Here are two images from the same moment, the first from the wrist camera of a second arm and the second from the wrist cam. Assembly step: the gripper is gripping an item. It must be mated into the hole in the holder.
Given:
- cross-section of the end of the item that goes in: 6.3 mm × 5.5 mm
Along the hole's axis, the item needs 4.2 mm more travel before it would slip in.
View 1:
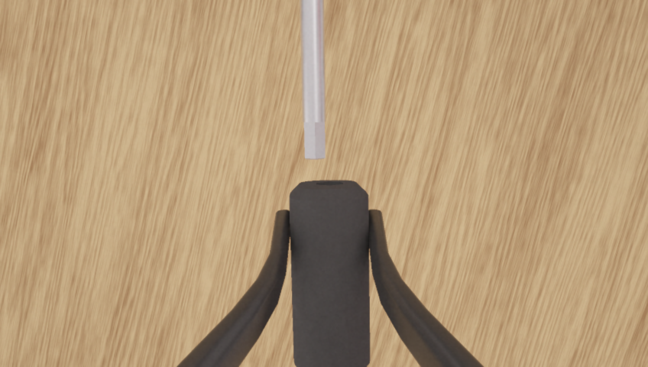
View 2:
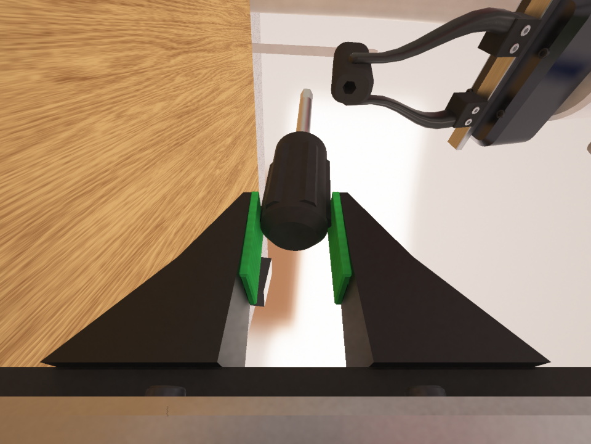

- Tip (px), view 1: (314, 158)
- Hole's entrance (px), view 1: (329, 183)
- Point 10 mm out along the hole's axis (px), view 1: (328, 140)
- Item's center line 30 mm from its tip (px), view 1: (312, 44)
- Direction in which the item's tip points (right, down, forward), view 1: [0.02, 0.99, 0.17]
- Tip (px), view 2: (306, 93)
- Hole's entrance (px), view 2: (349, 87)
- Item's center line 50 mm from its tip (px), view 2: (301, 151)
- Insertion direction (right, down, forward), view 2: [0.12, -0.77, 0.63]
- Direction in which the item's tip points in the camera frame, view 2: [0.07, -0.77, 0.63]
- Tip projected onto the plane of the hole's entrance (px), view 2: (307, 90)
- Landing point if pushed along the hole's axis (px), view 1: (315, 174)
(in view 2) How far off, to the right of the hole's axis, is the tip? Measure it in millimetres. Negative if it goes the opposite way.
-21.6
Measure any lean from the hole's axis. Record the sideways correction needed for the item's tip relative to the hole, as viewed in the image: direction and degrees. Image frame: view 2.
Right, 3°
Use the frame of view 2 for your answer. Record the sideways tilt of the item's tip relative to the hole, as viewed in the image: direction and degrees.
Left, 3°
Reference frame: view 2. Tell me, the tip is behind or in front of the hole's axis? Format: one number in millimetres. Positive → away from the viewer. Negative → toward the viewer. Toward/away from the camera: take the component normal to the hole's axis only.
+2.3
